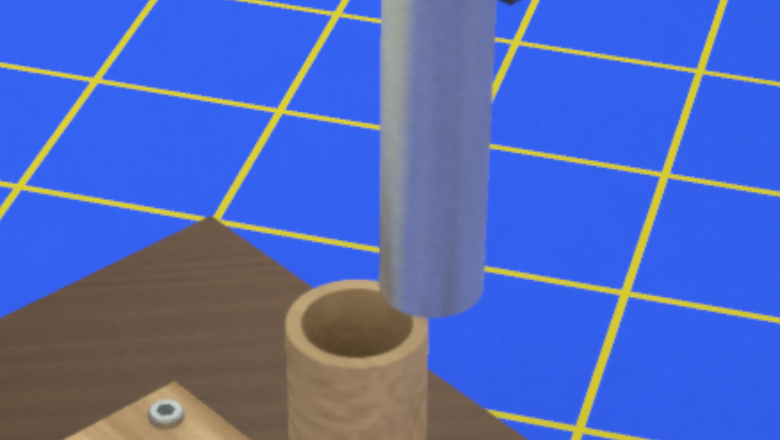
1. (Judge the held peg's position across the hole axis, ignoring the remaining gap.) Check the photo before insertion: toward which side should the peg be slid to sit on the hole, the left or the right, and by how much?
The left, 7.1 mm

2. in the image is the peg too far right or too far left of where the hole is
too far right

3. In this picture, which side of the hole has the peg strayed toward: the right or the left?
It has strayed toward the right.

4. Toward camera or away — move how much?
3.7 mm away from the camera.
